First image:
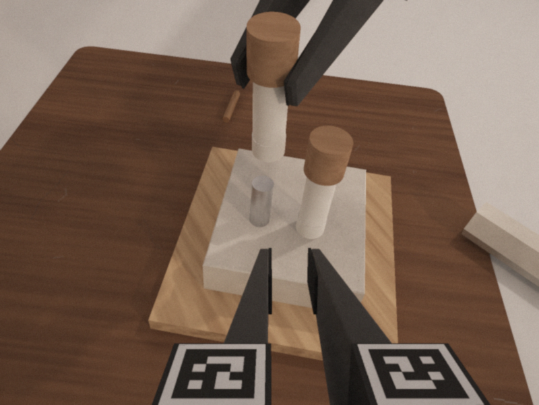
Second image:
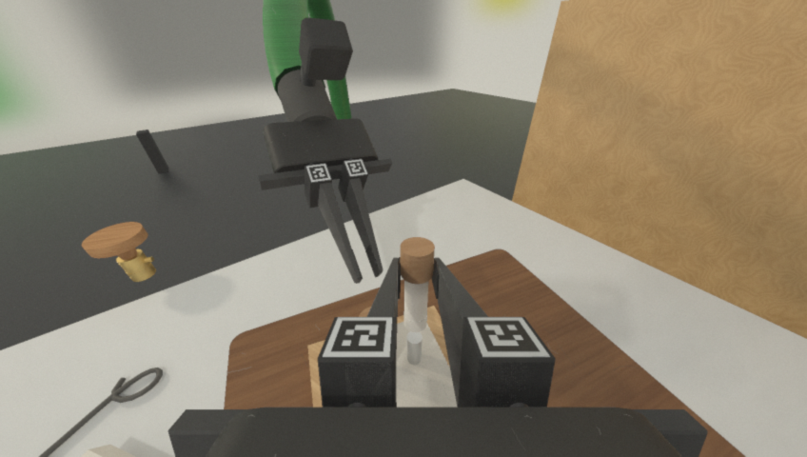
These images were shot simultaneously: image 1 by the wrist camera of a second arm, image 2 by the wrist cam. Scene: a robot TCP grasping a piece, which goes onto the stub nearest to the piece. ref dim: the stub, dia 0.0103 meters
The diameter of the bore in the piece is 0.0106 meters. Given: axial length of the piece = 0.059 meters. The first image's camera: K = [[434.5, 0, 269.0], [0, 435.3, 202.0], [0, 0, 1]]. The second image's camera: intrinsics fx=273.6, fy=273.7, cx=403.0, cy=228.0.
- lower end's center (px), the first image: (268, 150)
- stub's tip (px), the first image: (263, 183)
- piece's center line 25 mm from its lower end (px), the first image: (270, 105)
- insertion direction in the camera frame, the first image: [-0.08, 0.66, 0.75]
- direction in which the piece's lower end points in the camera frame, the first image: [-0.03, 0.61, 0.79]
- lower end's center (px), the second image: (415, 323)
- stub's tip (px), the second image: (414, 336)
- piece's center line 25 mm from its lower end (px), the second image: (416, 293)
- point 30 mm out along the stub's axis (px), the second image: (415, 308)
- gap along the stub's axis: 18.5 mm
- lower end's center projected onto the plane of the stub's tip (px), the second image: (415, 340)
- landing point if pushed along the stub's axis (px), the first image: (265, 180)
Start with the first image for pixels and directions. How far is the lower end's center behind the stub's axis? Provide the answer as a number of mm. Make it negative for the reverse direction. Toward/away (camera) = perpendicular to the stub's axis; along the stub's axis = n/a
+2.4
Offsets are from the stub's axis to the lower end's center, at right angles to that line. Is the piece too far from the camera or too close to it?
Too far from the camera, by 2.4 mm.
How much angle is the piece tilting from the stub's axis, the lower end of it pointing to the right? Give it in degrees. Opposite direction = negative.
+2.5
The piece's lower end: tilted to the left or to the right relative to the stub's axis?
right
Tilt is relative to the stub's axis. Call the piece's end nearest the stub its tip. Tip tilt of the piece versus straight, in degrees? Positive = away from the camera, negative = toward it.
+4.1°
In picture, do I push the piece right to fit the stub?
No
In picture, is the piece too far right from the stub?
Yes
